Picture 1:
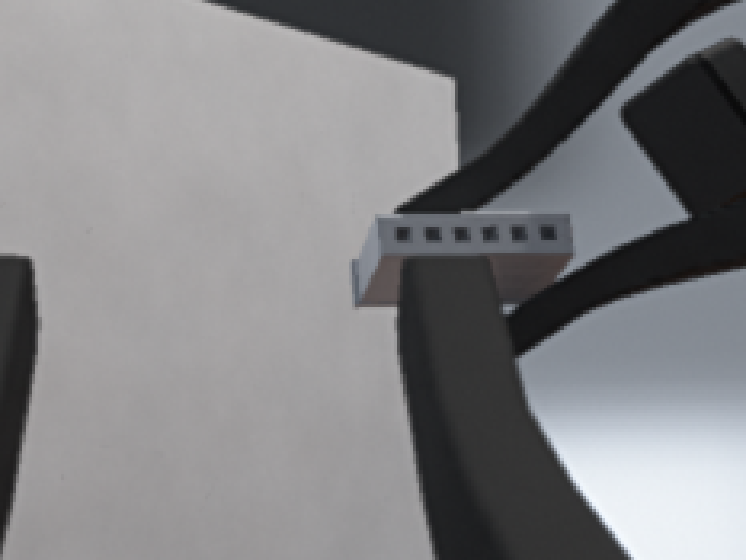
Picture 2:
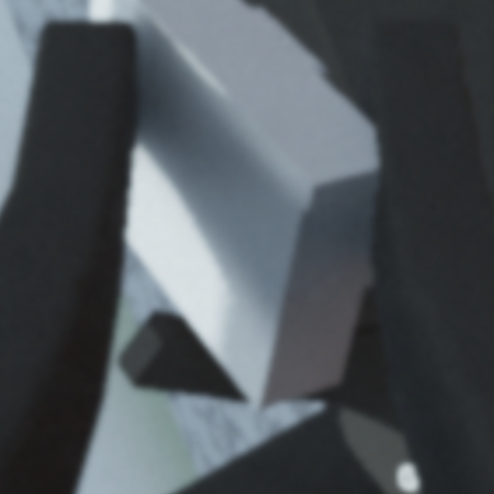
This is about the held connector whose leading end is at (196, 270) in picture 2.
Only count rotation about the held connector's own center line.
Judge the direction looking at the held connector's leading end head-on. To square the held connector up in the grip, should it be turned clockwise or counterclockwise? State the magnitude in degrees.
counterclockwise, 32 degrees
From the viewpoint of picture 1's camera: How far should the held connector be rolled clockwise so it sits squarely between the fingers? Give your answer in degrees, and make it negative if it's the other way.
-32
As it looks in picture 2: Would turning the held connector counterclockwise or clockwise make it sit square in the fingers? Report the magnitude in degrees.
clockwise, 32 degrees
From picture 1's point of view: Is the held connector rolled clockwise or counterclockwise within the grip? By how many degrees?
clockwise, 32 degrees
